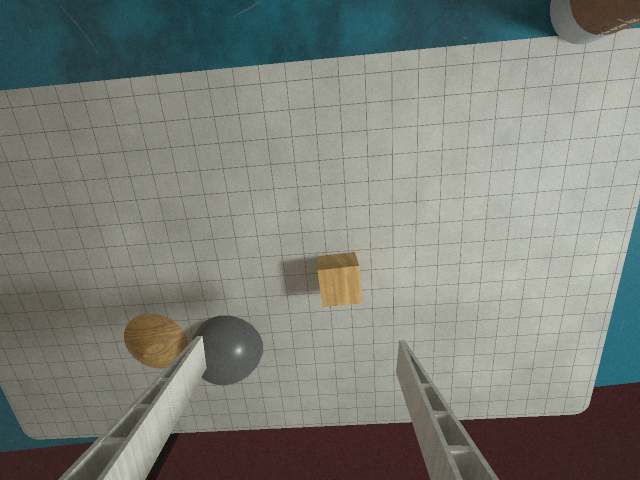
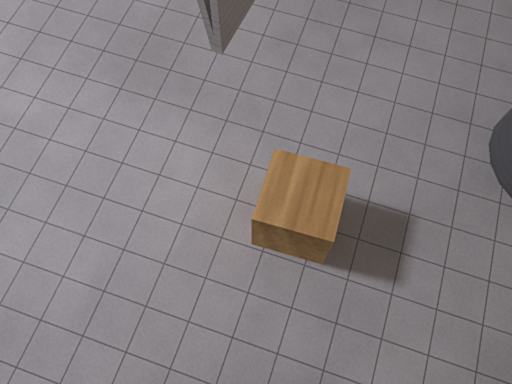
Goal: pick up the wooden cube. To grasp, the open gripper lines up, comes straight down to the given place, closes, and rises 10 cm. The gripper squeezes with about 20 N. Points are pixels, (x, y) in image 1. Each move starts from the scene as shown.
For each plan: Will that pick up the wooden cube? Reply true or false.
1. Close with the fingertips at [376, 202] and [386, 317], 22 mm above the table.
false
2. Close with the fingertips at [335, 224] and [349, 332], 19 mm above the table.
true
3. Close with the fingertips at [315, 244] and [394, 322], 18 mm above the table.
true
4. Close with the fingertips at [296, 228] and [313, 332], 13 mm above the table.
false
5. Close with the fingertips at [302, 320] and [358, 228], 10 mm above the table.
true
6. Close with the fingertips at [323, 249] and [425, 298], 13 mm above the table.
false
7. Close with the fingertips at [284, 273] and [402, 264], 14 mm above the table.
true
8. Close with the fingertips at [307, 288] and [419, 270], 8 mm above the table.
true
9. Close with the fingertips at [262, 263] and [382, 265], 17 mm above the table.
true
